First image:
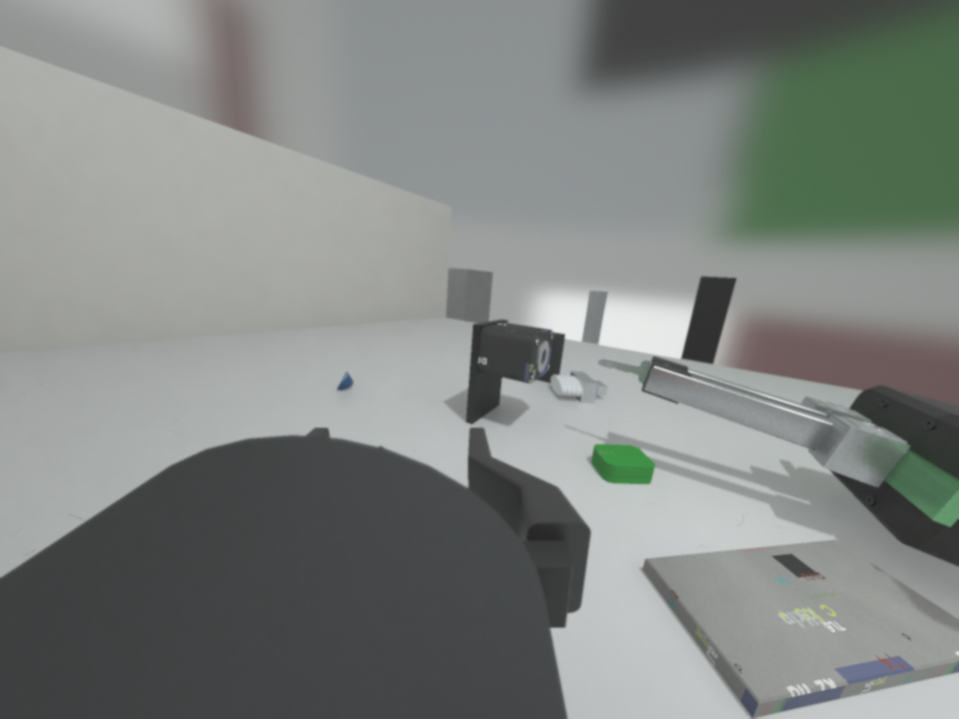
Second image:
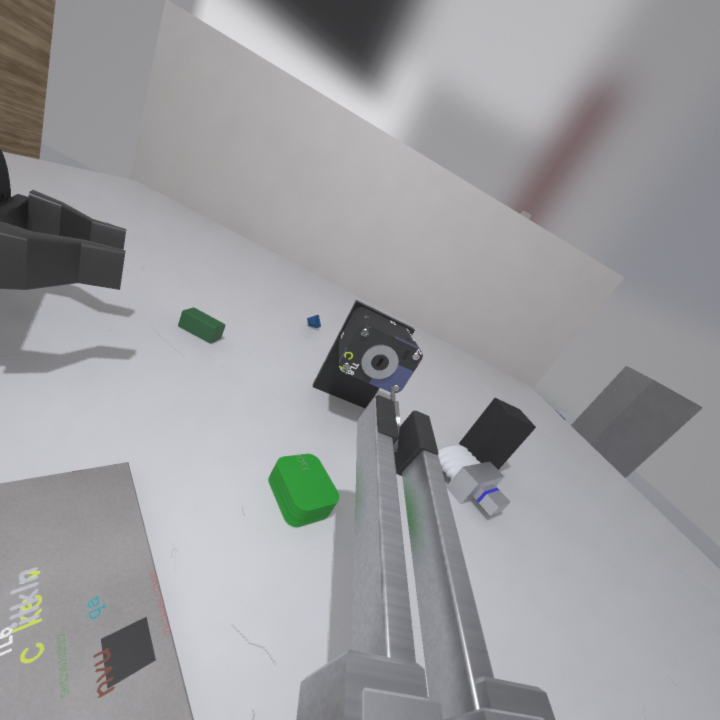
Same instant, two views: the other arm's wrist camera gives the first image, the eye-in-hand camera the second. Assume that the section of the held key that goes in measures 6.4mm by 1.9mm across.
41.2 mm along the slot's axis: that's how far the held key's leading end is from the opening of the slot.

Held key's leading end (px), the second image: (392, 389)
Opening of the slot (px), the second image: (380, 362)
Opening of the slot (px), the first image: (543, 356)
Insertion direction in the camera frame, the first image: [-0.87, -0.19, 0.45]
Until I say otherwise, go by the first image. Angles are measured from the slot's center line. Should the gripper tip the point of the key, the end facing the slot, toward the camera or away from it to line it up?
Toward the camera
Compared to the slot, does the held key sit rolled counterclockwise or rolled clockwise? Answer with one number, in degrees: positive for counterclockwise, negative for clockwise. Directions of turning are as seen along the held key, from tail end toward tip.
26
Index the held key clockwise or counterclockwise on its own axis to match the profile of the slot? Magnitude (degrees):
26° clockwise
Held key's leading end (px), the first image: (598, 362)
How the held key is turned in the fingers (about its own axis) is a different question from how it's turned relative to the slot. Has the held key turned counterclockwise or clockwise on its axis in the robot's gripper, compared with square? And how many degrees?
26° counterclockwise
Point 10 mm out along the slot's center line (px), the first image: (556, 359)
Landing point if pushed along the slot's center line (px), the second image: (382, 358)
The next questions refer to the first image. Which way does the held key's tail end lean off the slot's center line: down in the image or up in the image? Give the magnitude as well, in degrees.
2° down
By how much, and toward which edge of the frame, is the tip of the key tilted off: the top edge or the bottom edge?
2° toward the top edge
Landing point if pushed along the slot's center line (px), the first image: (544, 352)
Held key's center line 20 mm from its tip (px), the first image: (627, 368)
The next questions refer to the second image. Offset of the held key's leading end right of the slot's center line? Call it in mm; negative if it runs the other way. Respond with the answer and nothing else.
2.5
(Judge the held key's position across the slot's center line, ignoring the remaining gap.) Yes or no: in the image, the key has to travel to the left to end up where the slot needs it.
Yes
